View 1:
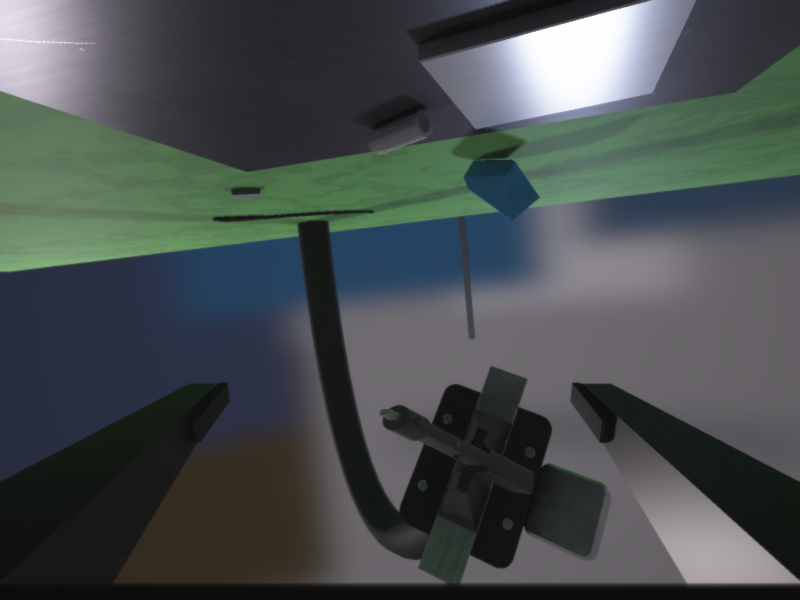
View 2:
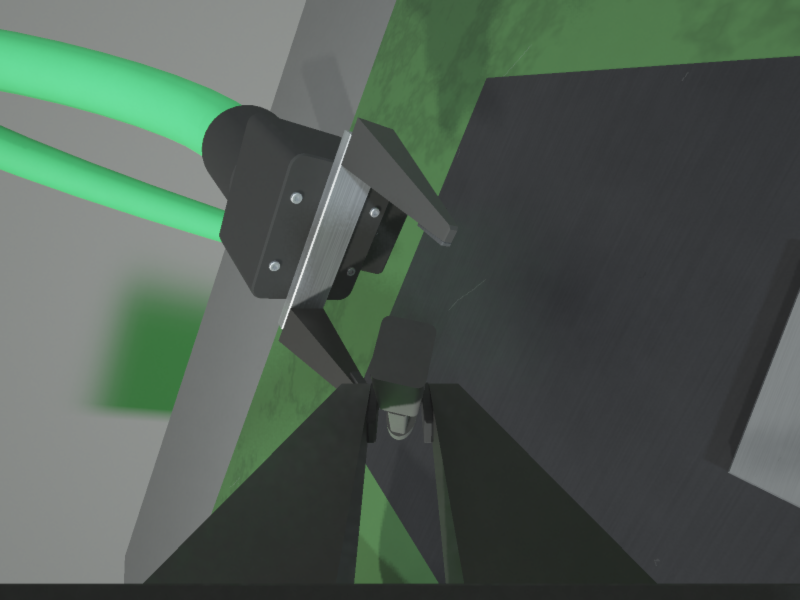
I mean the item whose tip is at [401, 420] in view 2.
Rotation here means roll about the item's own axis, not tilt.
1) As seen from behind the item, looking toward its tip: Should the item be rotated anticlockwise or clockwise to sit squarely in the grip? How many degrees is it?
anticlockwise, 12.8°
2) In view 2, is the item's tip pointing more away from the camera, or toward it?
away
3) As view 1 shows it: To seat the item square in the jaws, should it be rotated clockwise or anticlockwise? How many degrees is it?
clockwise, 12.8°
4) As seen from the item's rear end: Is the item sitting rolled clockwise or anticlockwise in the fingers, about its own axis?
clockwise
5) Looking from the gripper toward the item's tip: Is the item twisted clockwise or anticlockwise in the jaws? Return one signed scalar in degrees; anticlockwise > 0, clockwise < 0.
-12.8
